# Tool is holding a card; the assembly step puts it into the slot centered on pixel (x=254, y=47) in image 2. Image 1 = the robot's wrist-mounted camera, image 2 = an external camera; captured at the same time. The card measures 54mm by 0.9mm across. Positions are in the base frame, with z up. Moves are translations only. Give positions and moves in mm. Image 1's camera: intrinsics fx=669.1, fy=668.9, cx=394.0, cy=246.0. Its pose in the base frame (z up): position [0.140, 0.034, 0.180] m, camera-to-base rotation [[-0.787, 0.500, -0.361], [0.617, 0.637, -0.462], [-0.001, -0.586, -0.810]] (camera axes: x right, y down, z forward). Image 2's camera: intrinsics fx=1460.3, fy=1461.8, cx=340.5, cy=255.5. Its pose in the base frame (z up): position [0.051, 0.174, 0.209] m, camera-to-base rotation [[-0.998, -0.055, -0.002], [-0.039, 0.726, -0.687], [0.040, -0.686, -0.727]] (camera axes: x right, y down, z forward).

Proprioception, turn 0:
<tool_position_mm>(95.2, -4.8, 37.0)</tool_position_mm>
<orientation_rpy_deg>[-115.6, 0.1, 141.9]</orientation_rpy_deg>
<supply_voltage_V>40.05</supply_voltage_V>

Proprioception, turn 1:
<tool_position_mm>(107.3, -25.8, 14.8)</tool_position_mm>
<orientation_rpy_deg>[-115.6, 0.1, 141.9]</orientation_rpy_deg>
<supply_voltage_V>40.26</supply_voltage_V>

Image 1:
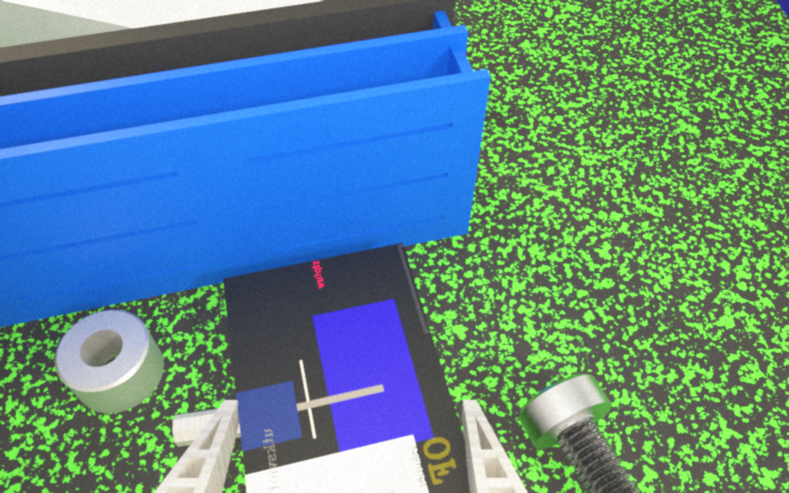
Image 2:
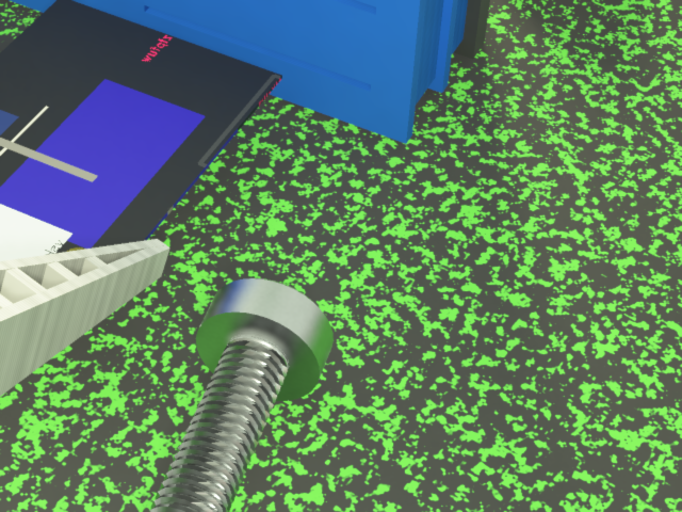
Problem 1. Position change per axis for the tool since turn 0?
(12.1, -21.0, -22.2)
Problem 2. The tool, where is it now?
(107.3, -25.8, 14.8)
